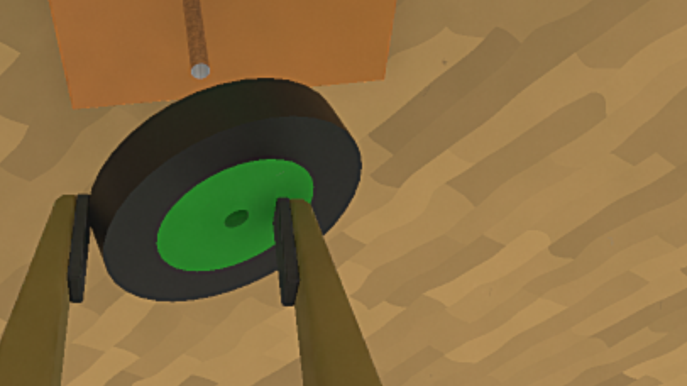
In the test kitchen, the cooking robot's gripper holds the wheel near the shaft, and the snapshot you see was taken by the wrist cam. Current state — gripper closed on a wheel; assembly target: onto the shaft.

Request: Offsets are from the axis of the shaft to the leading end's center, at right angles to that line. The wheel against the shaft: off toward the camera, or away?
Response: toward the camera
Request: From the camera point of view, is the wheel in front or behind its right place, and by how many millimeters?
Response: In front, 1.6 mm
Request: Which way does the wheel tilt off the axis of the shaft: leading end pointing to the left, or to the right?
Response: left
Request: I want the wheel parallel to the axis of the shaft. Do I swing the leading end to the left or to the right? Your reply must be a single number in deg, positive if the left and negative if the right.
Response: -16
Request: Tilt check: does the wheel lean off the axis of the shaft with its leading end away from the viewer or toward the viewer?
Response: toward
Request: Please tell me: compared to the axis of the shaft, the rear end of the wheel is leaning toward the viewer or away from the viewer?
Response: away
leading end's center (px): (215, 177)
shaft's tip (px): (200, 71)
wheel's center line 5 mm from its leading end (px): (225, 198)
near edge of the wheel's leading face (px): (207, 84)
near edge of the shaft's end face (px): (199, 63)
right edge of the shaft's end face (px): (210, 69)
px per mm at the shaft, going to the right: 4.8
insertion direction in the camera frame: [-0.06, -0.72, 0.69]
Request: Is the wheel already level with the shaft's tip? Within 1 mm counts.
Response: no
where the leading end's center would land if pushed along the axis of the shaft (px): (200, 65)
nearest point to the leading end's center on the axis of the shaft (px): (215, 183)
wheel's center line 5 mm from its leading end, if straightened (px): (217, 198)
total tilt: 17°
